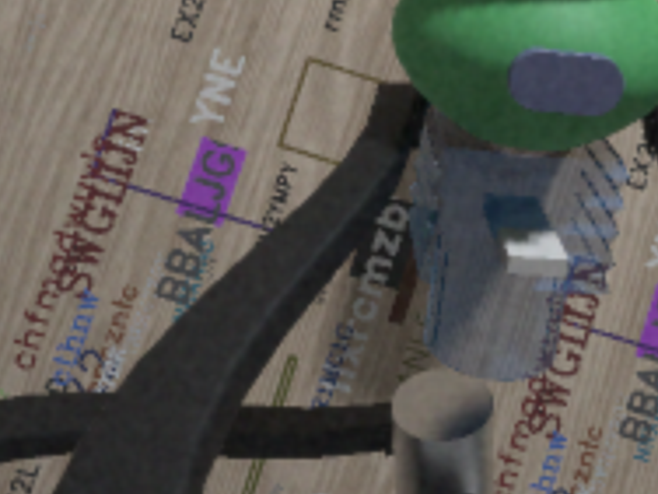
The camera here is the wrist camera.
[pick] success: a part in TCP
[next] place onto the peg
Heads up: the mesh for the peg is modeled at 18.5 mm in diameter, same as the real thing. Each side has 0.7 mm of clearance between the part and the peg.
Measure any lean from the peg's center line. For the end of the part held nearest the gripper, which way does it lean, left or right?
right
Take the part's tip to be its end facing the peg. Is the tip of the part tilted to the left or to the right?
The tip is tilted to the left.
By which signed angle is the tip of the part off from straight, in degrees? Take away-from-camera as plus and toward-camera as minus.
-9°
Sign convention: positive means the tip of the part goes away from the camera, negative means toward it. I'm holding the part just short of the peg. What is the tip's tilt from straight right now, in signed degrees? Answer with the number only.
-9
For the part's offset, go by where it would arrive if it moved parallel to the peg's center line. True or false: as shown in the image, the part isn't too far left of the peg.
True
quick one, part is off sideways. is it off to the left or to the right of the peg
to the right
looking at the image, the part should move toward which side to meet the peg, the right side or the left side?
the left side
